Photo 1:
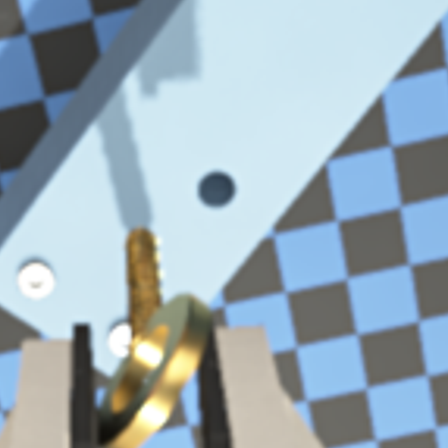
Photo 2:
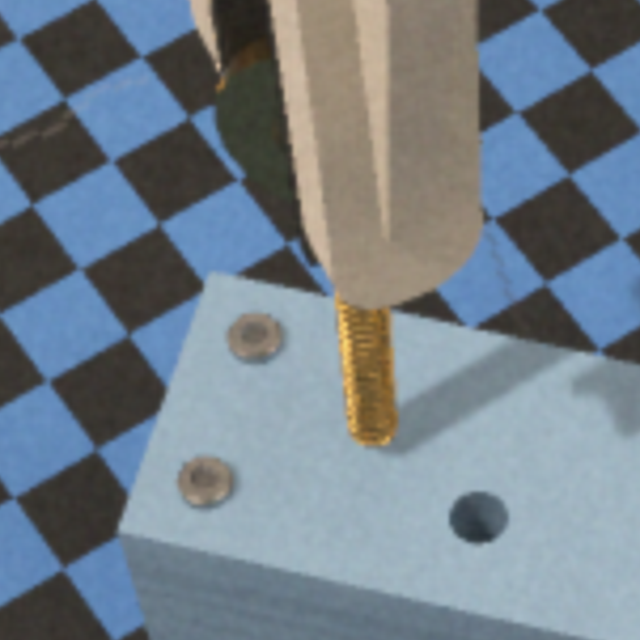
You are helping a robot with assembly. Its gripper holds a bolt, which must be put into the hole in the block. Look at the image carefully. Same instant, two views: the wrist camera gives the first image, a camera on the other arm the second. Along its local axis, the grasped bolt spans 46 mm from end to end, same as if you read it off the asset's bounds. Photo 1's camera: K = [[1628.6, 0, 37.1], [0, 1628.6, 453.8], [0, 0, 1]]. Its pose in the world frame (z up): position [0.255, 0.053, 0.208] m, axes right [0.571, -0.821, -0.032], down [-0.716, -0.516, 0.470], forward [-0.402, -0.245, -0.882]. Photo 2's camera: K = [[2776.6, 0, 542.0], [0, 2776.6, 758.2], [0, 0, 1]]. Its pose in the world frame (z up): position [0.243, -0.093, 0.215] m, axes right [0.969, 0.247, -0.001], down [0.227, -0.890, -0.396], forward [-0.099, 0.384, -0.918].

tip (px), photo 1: [141, 242]
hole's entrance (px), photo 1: [216, 189]
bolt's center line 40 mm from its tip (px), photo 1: [150, 384]
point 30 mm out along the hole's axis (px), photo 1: [235, 287]
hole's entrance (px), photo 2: [478, 517]
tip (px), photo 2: [372, 426]
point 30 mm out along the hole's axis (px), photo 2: [468, 306]
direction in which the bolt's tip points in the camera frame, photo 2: [-0.01, 0.40, 0.91]
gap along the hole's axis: 3.1 mm
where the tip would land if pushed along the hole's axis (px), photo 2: [375, 446]
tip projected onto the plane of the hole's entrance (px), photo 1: [140, 233]

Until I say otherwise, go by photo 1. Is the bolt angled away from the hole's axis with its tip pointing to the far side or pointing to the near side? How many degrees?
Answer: far side, 0.9 degrees

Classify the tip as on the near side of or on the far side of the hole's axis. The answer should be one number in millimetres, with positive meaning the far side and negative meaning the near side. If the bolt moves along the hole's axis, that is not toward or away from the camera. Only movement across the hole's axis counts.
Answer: 4.0

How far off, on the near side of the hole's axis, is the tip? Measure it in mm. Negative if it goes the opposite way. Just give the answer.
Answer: -4.0

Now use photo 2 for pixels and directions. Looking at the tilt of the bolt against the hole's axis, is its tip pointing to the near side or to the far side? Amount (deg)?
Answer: near side, 0.4 degrees

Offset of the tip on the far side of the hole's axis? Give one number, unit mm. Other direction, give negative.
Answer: 7.0

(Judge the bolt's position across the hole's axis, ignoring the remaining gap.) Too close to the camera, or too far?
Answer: Too far.
